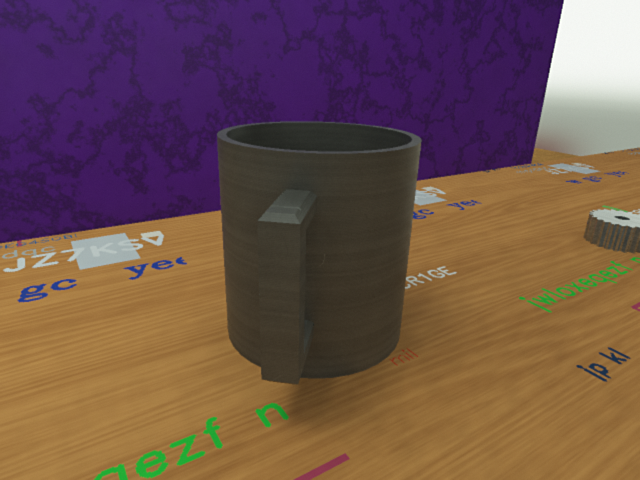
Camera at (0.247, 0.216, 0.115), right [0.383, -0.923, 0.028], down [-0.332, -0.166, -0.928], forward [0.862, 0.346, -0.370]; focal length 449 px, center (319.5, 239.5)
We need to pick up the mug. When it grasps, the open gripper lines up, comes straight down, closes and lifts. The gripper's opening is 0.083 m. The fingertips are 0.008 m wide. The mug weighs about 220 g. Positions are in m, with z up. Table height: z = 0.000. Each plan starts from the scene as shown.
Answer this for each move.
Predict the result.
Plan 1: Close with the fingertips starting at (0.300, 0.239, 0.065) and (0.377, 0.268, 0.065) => A finger hits the mug on the way in.
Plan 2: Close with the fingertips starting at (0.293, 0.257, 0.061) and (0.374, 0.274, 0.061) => A finger hits the mug on the way in.
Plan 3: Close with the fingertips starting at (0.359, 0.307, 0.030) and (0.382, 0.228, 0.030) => It's held firmly, and lifts cleanly.
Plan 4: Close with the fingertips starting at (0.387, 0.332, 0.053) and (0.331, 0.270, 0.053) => The fingers miss it, and close on air.
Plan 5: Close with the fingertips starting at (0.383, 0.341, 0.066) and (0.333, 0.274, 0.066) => The fingers miss it, and close on air.
